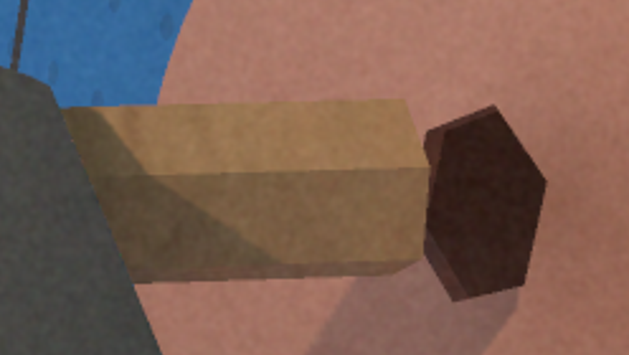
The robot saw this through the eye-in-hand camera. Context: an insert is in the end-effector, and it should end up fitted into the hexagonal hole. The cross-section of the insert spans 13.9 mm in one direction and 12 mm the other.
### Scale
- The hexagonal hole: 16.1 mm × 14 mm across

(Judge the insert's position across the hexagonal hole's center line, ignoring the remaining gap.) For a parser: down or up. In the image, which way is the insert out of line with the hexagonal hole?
up
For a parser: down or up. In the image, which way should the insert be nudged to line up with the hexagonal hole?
down
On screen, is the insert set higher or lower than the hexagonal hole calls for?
higher
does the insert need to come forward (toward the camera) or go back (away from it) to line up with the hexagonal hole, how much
back, 1 mm
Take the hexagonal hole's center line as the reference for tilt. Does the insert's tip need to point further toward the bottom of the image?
Yes
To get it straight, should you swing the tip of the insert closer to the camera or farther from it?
farther
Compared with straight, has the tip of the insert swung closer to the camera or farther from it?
closer
